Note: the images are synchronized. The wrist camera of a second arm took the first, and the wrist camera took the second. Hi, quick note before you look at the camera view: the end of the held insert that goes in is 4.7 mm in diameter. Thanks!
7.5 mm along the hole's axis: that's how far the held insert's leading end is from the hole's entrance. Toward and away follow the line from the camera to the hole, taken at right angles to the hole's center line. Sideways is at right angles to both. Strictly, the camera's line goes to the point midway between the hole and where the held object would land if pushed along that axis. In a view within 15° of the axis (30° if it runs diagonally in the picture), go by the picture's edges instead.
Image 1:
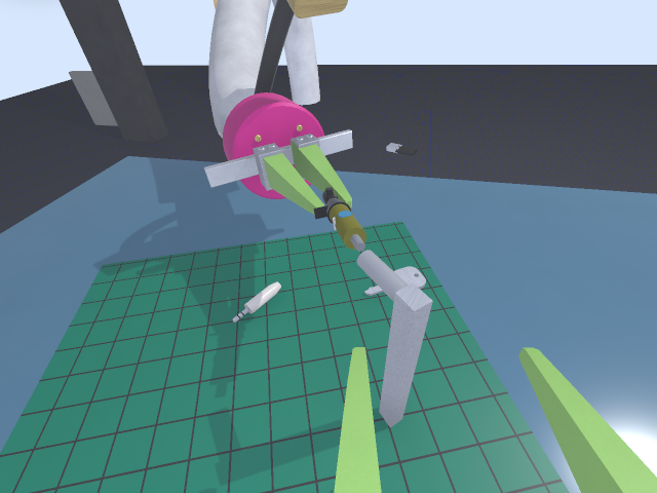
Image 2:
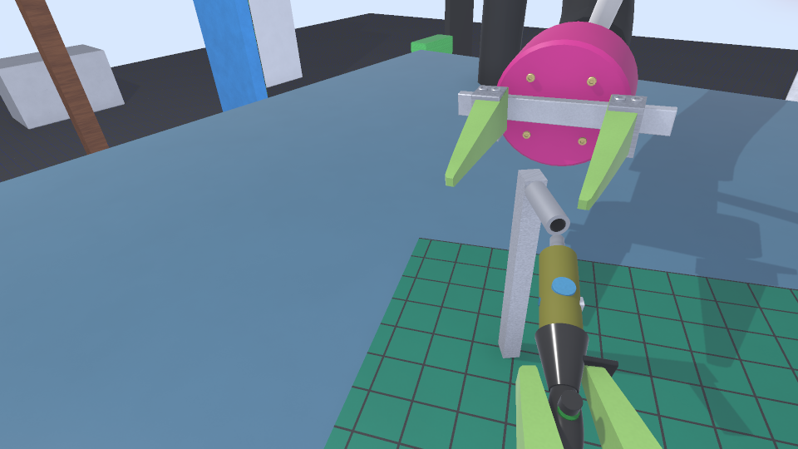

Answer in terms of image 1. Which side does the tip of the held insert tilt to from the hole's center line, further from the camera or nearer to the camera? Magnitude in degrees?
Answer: 18° nearer
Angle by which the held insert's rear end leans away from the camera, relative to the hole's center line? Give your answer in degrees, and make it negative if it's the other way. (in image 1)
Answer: 18
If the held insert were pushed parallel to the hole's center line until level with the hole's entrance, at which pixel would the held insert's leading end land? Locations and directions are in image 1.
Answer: (370, 256)
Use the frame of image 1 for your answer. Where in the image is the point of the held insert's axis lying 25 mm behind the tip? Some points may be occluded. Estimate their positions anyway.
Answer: (346, 224)
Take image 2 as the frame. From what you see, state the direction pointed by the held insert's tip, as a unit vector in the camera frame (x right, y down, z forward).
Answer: [0.22, -0.68, 0.70]
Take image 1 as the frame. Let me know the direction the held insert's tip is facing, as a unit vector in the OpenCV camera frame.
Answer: [0.22, 0.48, -0.85]
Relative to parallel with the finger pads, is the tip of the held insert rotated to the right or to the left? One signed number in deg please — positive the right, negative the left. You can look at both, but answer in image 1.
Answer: -12
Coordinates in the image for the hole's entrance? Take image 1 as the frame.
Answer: (364, 258)
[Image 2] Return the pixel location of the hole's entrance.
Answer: (557, 225)
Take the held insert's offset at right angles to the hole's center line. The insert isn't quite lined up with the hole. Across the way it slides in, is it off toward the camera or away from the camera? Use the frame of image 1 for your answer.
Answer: away
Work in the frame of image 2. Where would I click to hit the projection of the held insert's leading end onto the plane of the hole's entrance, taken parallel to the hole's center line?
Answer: (549, 226)
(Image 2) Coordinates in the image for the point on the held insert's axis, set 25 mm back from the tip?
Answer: (559, 297)
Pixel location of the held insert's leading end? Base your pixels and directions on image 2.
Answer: (557, 239)
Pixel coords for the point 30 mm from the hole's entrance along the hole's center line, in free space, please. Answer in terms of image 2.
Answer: (594, 281)
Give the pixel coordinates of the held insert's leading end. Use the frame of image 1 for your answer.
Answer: (360, 247)
